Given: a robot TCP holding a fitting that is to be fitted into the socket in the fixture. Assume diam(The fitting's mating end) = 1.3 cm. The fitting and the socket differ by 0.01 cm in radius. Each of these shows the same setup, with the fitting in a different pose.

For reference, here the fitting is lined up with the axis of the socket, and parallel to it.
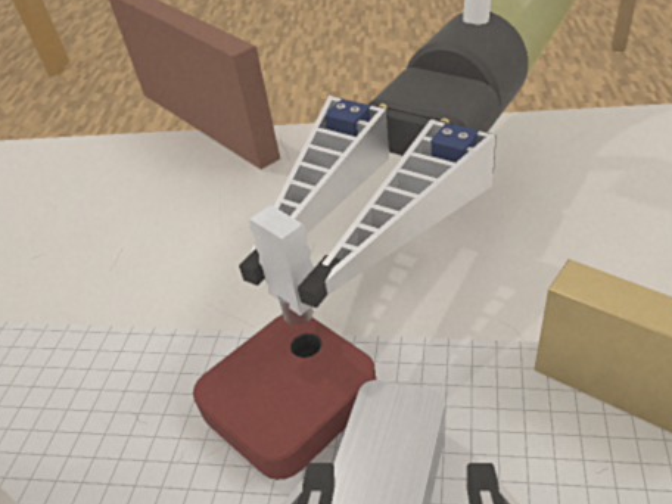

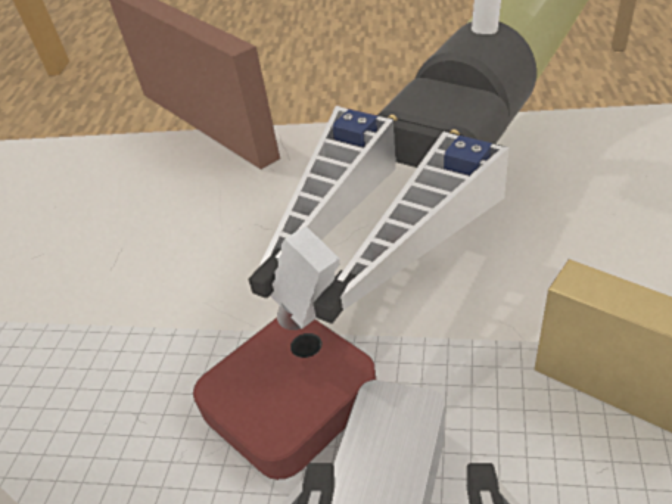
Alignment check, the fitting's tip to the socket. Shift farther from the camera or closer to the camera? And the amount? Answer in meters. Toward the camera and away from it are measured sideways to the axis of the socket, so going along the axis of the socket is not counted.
Closer, 0.001 m
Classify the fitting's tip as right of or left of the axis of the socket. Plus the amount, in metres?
Left, 0.003 m
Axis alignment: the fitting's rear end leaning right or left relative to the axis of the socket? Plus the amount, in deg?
Right, 15.2 degrees
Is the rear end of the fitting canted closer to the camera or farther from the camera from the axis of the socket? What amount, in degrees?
Closer, 15.9 degrees
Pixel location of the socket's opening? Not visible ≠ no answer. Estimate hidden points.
(306, 345)
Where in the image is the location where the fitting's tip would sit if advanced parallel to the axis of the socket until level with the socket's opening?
(298, 344)

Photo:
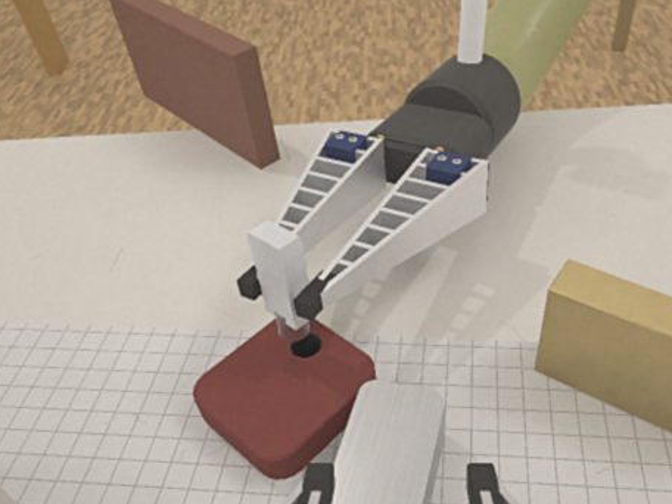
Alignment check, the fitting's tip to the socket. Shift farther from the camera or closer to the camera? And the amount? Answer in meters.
Farther, 0.003 m
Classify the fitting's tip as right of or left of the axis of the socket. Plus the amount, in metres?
Left, 0.003 m
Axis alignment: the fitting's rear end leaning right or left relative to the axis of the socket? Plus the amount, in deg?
Right, 1.5 degrees
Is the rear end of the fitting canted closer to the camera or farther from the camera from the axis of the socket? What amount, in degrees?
Farther, 5.4 degrees
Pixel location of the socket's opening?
(306, 345)
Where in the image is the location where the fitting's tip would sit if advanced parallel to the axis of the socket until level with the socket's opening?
(299, 351)

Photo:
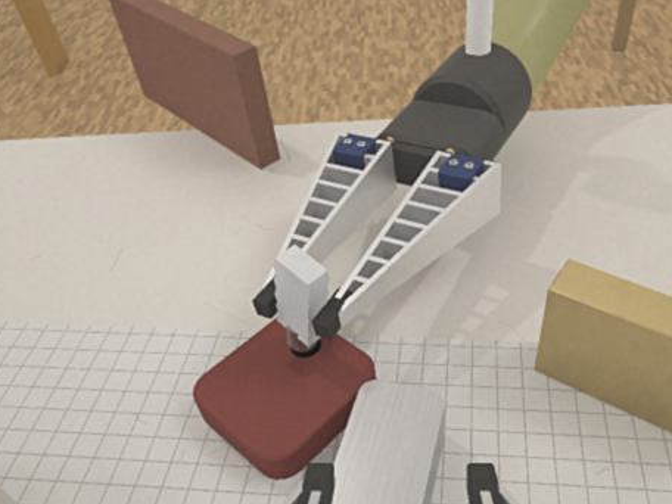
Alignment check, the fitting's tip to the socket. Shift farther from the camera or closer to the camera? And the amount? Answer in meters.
Farther, 0.001 m
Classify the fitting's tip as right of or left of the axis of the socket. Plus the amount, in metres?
Left, 0.001 m
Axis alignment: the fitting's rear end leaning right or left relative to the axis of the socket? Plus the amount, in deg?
Right, 7.4 degrees
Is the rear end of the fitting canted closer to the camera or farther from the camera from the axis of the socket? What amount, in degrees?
Closer, 7.7 degrees
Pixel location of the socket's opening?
(306, 345)
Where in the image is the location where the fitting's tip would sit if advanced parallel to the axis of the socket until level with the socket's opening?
(304, 347)

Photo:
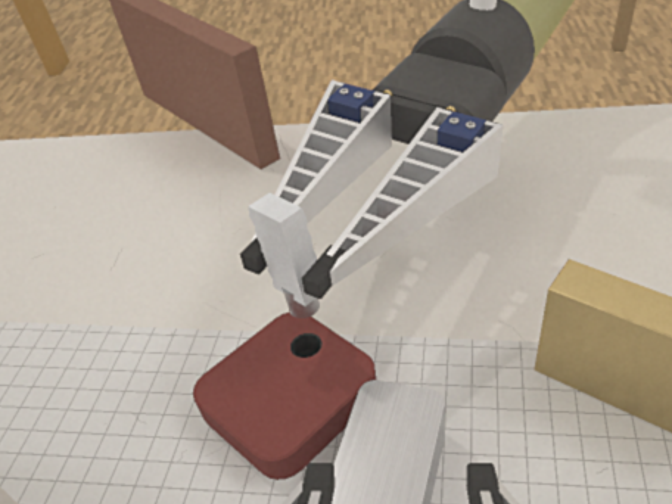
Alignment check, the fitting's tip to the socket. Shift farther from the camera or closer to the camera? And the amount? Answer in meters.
Farther, 0.003 m
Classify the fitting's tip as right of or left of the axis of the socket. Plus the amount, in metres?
Right, 0.003 m
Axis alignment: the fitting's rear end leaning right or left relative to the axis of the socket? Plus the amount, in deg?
Left, 2.7 degrees
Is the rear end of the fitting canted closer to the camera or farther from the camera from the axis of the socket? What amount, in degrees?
Farther, 4.3 degrees
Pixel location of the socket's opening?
(306, 345)
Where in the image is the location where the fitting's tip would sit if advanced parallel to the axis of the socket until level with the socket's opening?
(314, 349)
